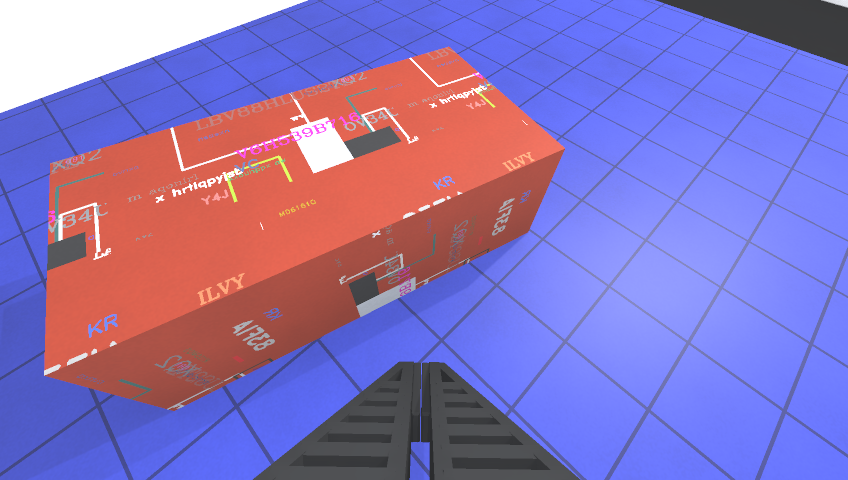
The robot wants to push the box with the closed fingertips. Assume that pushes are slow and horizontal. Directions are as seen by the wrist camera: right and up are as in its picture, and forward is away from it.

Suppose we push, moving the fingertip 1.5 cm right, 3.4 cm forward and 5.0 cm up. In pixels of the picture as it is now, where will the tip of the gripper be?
(464, 199)

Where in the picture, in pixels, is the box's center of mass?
(330, 203)

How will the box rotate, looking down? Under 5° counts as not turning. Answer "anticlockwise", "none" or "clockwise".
anticlockwise

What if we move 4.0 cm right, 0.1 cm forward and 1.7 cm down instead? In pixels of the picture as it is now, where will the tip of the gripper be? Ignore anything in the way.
(571, 436)
